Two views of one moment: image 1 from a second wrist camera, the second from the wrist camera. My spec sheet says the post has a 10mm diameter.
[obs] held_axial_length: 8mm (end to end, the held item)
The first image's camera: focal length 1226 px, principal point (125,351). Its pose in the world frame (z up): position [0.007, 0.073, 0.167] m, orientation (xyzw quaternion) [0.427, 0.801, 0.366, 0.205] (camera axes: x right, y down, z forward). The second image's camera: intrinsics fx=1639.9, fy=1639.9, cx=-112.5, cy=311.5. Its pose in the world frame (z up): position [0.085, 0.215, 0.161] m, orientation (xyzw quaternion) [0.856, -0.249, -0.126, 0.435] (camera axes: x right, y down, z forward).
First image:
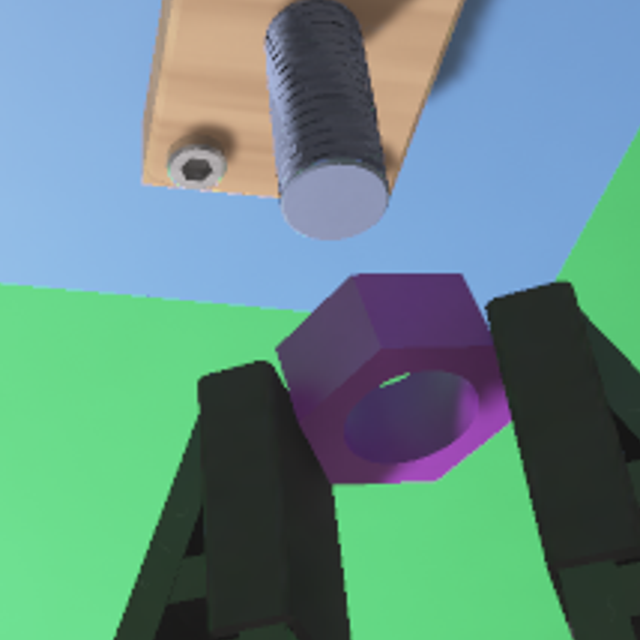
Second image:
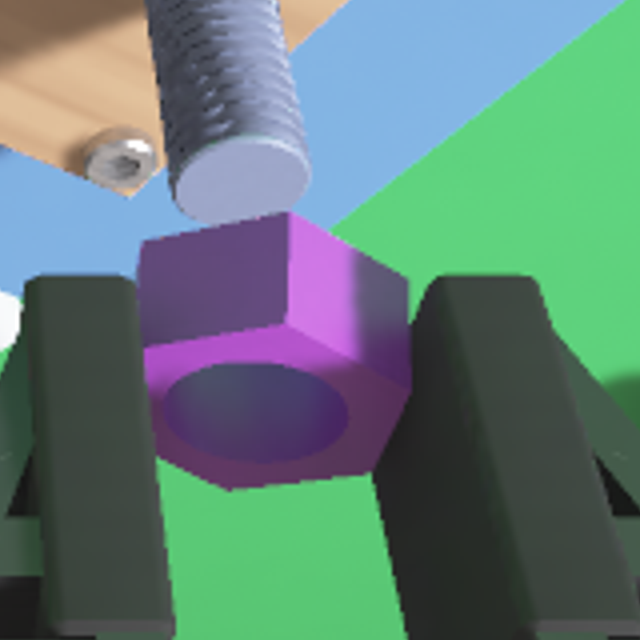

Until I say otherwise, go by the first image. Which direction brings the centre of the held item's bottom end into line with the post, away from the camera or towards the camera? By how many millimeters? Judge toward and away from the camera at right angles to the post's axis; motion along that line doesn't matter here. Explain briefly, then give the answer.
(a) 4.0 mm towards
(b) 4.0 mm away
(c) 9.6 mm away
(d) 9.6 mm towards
The first image: leading end at (380,343), post at (335,203)
The second image: leading end at (259,301), post at (241,186)
Let g be the gap along the axis, d the offset away from the first image's camera, and s the offset to the right in the first image
s ≈ 2.0 mm
In the first image it looks 12.0 mm out along the axis: 0.69 g + 0.73 d - 0.01 s = 12.0
In the second image it looks 7.3 mm out along the axis: 0.77 g - 0.57 d - 0.28 s = 7.3
Solving: g = 13.2 mm, d = 4.0 mm
Answer: a
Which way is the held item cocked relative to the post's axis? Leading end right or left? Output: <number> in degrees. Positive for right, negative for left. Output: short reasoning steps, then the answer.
Leading end at (380,343)
10 mm back along its center line: (416,433)
If it were straight, that would be at (395,440)
The difference has a component of 22.1 px right
At about 13.06 px/mm, that's 22.1 / 13.06 = 1.7 mm
Its tail end leans asin(1.7 / 10) = 10° that way, so its leading end points left
Answer: -10
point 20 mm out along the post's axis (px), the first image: (359,379)
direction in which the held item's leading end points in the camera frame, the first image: [-0.14, -0.71, 0.69]
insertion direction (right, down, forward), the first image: [0.02, -0.76, 0.65]
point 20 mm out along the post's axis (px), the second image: (282,431)
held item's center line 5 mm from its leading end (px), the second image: (256,366)
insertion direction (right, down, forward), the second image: [0.00, -0.81, 0.59]
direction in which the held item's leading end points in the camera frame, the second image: [0.17, -0.80, 0.58]
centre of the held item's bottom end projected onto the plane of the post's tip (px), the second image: (233,144)
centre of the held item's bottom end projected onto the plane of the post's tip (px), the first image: (362,232)
